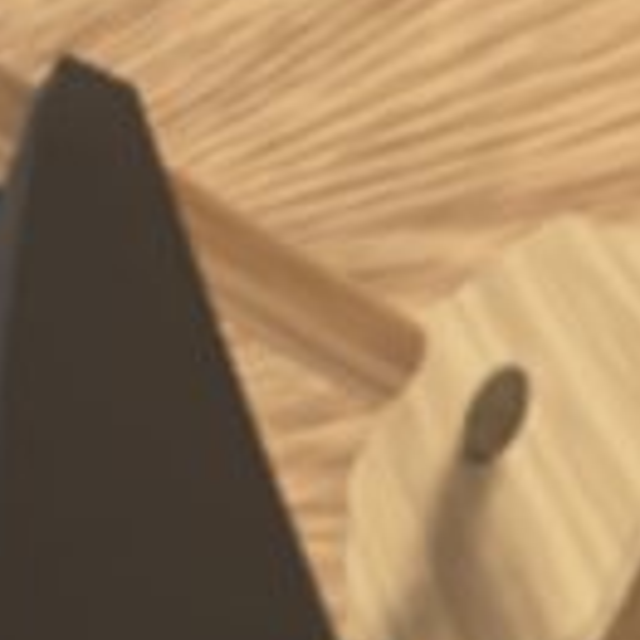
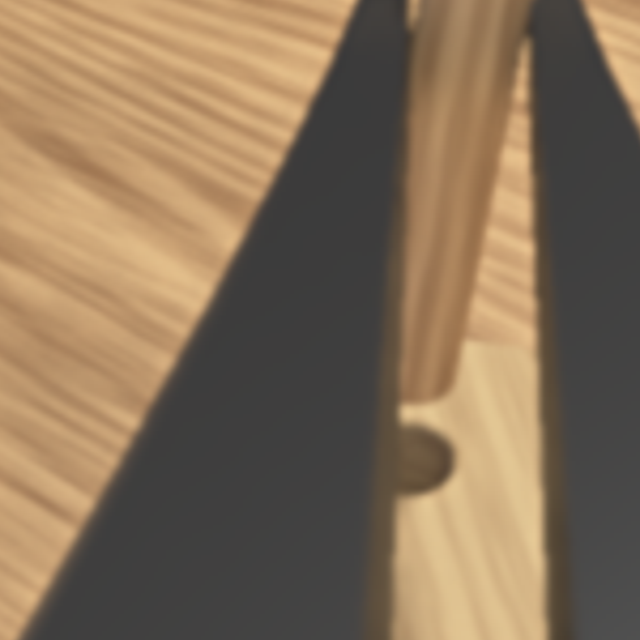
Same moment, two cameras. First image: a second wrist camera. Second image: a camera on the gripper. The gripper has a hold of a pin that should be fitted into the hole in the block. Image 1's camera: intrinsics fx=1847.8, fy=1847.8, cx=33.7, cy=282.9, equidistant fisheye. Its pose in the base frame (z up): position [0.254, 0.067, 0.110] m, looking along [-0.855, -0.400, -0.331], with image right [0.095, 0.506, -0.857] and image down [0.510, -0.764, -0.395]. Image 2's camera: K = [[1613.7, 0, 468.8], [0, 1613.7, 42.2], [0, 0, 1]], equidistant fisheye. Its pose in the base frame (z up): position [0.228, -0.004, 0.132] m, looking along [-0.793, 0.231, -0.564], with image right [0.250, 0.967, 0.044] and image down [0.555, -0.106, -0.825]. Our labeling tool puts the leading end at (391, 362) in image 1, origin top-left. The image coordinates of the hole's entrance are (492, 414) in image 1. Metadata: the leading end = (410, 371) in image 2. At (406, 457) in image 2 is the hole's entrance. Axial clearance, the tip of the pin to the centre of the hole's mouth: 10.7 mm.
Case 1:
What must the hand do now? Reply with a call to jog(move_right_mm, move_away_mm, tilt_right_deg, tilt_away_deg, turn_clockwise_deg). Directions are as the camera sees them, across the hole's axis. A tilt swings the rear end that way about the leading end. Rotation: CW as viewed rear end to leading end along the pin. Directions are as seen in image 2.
jog(-0.1, -0.2, -6, 0, 0)
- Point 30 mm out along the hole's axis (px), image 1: (188, 266)
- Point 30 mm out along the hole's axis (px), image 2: (413, 192)
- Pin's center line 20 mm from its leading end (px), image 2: (442, 185)
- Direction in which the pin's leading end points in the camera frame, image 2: [-0.14, 0.82, 0.56]
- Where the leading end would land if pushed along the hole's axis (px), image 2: (407, 455)
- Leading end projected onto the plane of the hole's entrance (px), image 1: (493, 411)

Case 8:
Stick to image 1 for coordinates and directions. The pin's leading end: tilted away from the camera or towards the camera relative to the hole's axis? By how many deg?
3° away
